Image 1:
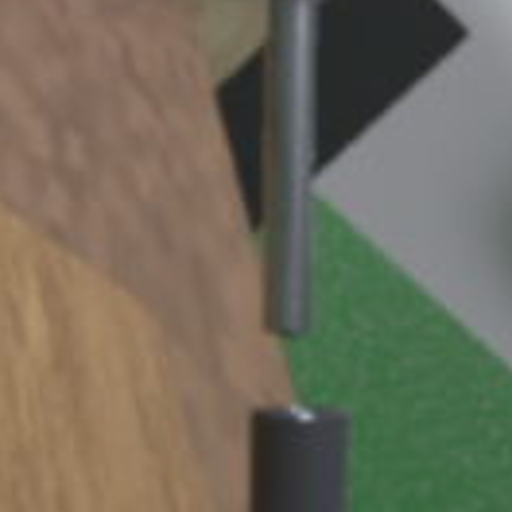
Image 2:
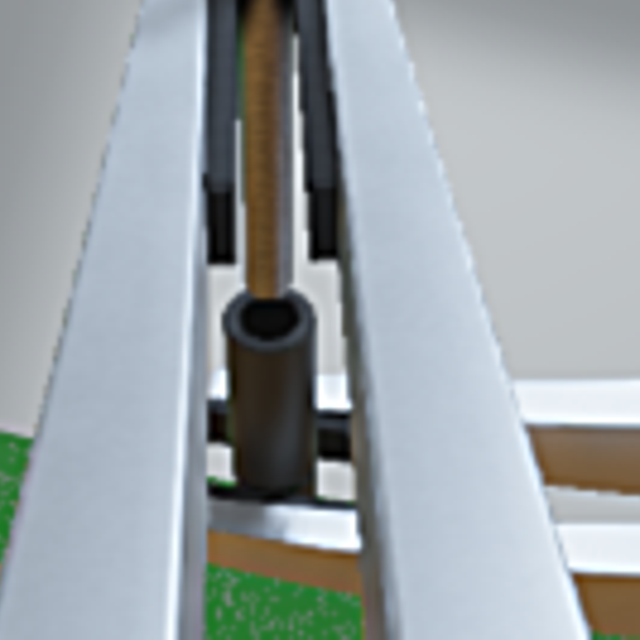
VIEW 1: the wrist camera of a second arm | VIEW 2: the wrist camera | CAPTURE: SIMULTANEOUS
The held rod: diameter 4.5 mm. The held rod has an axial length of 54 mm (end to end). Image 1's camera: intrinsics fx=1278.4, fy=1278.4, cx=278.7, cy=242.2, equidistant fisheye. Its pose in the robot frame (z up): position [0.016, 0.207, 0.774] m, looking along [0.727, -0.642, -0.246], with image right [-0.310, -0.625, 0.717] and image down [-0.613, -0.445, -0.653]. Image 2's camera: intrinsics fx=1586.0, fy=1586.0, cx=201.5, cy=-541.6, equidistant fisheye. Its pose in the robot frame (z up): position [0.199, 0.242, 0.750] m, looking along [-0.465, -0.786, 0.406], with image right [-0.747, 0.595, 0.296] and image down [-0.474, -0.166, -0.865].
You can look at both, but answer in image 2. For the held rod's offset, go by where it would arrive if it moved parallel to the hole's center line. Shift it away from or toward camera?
Away
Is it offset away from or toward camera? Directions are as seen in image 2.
Toward
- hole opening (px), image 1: (299, 409)
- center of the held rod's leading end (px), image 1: (285, 335)
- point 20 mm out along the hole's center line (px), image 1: (302, 192)
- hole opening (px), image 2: (269, 316)
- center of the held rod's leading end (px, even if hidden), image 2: (268, 284)
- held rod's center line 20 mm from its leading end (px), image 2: (266, 138)
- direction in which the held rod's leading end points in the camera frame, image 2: [0.03, 0.94, 0.35]
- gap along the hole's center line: 6.8 mm
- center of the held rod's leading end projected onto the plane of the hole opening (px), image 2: (269, 327)
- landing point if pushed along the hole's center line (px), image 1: (284, 409)
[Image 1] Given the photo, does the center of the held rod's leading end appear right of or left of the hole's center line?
left
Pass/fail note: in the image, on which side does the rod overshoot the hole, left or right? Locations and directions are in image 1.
Left
